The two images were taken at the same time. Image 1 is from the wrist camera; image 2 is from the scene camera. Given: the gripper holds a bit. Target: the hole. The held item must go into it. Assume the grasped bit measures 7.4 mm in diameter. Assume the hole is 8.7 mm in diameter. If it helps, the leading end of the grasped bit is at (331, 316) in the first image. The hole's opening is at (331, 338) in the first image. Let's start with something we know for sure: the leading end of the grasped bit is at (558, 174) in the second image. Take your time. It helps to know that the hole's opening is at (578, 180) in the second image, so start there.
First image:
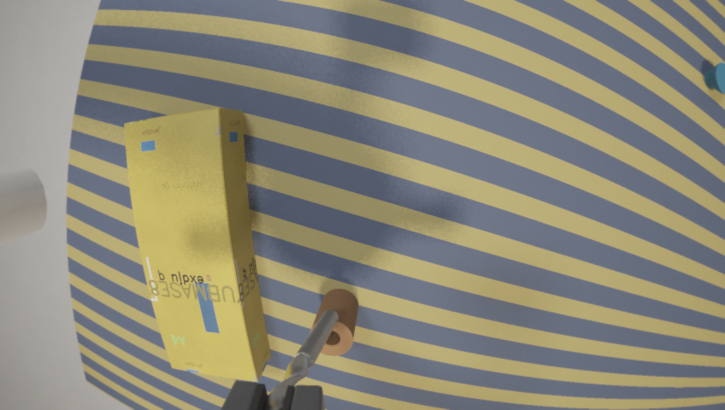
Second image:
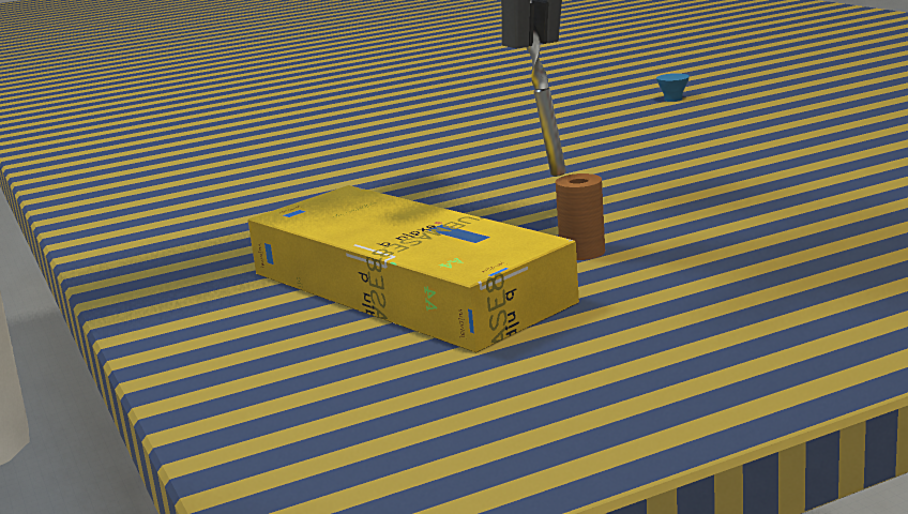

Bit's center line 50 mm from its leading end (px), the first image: (295, 374)

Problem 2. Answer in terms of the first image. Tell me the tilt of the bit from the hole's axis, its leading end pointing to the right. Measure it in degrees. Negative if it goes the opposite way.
6
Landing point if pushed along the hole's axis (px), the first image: (331, 315)

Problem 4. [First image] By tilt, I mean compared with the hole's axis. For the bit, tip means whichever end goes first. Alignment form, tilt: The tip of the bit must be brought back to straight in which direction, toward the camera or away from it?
The tip must be brought back 4° toward the camera.

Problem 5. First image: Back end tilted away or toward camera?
toward
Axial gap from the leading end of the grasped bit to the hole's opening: 0.5 mm
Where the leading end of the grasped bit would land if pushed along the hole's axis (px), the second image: (558, 175)

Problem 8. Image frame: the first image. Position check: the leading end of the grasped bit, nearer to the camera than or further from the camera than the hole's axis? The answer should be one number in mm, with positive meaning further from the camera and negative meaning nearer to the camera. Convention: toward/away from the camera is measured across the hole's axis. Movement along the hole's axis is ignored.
-12.8

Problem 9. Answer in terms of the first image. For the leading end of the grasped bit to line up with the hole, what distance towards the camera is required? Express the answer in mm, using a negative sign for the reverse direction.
-12.8
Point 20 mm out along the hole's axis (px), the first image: (324, 363)
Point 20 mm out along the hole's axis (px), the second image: (576, 137)
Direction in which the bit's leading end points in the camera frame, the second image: [0.22, 0.92, 0.33]
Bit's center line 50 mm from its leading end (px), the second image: (537, 69)

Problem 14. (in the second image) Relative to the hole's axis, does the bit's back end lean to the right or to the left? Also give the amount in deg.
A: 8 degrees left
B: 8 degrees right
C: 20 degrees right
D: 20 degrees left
A

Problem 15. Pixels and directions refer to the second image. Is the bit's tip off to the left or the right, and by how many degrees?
The right, 8°

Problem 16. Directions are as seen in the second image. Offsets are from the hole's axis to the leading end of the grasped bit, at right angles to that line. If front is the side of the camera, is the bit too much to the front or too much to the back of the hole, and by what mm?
Too much to the back, 9.6 mm.
